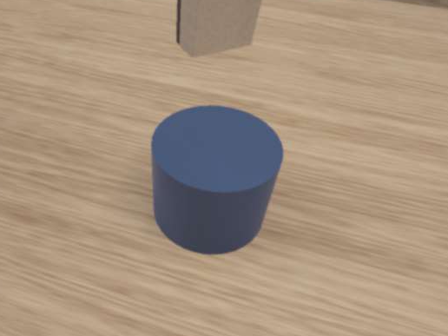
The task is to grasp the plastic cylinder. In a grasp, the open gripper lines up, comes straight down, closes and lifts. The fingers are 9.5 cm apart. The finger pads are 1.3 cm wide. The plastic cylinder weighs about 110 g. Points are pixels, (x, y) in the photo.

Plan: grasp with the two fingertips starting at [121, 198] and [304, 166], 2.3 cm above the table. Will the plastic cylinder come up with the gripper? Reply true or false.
true
